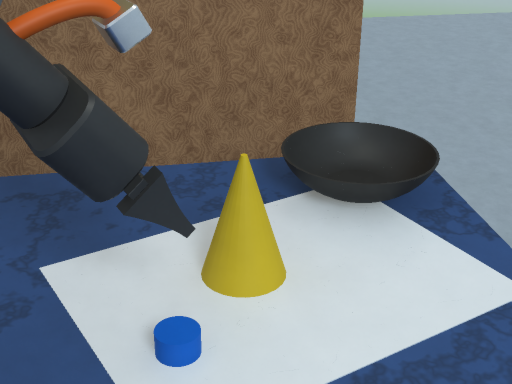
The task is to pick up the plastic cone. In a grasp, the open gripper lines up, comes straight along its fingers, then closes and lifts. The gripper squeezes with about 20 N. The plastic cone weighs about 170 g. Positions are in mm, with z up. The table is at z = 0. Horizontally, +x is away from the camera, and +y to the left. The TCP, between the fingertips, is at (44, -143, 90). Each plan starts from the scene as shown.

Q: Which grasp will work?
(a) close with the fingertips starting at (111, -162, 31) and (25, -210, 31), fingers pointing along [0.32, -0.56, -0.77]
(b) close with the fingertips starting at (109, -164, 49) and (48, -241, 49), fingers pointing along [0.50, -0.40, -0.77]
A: (b)

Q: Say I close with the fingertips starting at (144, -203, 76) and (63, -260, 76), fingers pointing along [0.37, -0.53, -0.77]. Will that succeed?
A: Yes.

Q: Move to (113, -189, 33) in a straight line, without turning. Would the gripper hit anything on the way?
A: Yes.

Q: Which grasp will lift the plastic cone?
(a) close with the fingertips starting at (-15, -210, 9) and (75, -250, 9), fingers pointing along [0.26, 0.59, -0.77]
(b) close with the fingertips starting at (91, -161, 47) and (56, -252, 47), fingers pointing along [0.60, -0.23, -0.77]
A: (b)

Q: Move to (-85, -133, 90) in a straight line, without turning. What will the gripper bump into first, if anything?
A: Nothing

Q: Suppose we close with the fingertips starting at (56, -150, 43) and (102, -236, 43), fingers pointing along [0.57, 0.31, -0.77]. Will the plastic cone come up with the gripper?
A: Yes.

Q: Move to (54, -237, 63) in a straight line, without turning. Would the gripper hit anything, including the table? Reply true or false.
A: true

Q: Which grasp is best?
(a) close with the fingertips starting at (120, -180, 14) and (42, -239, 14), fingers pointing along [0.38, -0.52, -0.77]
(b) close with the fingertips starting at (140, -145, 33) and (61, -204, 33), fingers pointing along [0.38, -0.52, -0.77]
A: (a)
